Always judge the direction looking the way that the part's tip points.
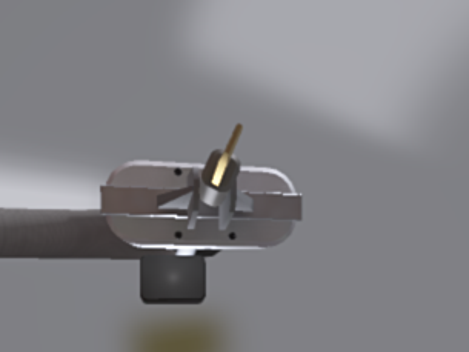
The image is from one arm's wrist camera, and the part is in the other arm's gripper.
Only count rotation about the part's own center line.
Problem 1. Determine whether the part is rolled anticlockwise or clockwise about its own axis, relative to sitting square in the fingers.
anticlockwise
